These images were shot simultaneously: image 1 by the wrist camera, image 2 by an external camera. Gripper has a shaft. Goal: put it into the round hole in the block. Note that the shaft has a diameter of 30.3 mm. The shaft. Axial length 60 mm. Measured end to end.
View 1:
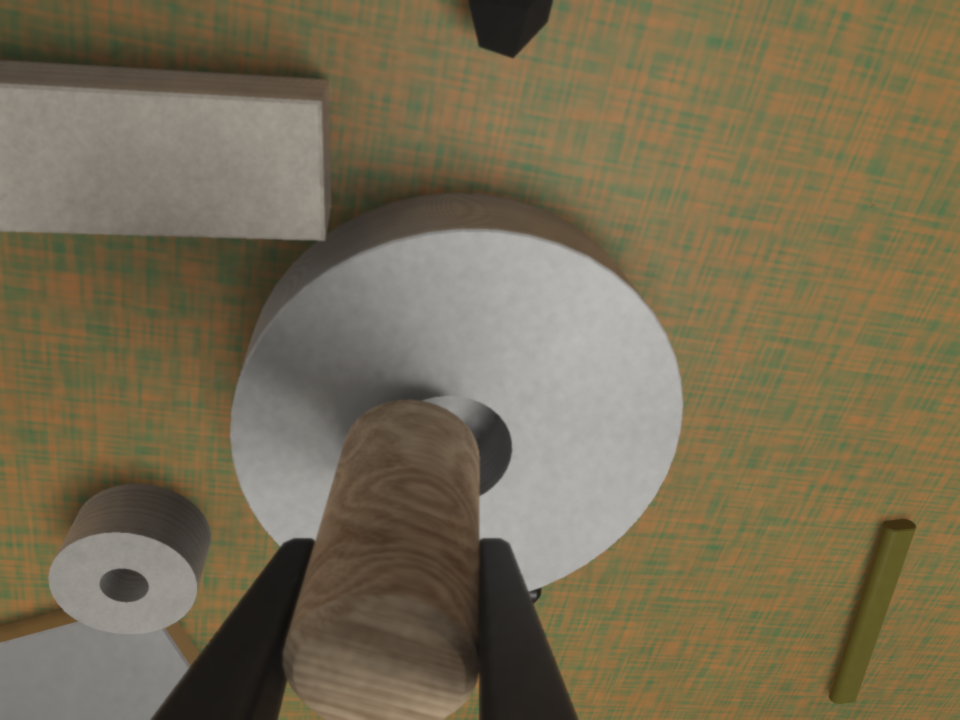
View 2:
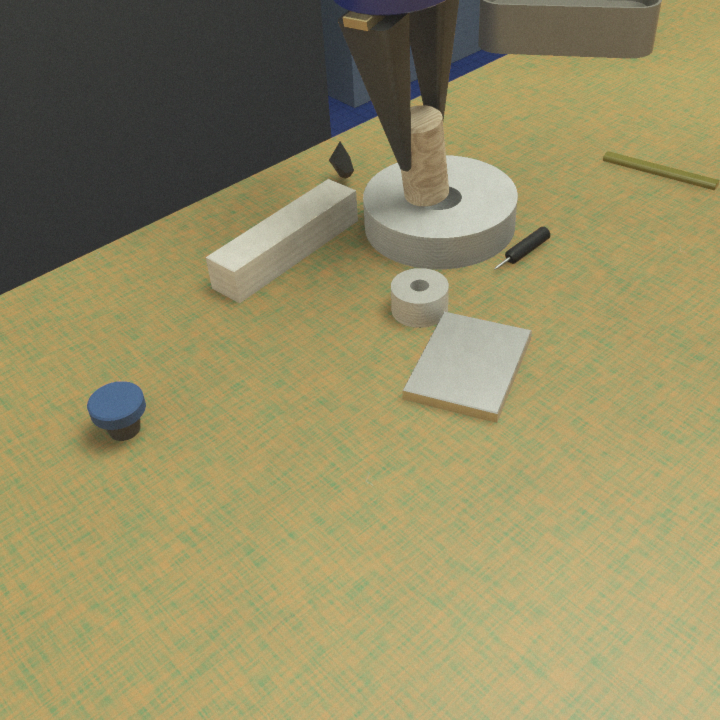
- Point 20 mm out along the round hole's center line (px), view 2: [438, 171]
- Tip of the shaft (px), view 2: [426, 194]

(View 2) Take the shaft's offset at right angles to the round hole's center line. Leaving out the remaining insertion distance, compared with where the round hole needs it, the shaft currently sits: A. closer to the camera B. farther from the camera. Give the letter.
A

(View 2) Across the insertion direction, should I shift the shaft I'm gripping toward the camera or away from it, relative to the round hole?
I should shift it away from the camera.

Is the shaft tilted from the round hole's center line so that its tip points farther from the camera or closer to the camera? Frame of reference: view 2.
Farther
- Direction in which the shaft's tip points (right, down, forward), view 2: [0.15, 0.67, 0.72]
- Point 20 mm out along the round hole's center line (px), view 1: [453, 509]
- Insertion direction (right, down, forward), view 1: [-0.12, -0.48, 0.87]
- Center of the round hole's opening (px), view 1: [445, 453]
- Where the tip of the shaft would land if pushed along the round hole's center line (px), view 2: [426, 200]
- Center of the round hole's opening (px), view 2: [438, 197]
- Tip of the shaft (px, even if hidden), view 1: [412, 453]
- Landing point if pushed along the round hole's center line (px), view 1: [411, 440]
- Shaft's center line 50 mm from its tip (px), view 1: [387, 627]
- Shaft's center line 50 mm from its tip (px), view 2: [419, 130]

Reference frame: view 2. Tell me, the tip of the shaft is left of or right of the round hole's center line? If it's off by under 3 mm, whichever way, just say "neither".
Left

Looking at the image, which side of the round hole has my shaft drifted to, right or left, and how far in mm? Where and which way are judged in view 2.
Left, 8 mm
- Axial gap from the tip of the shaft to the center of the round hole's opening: 5 mm

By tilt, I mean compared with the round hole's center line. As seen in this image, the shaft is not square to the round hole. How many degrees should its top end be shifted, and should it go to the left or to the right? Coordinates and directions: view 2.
5 degrees, to the right
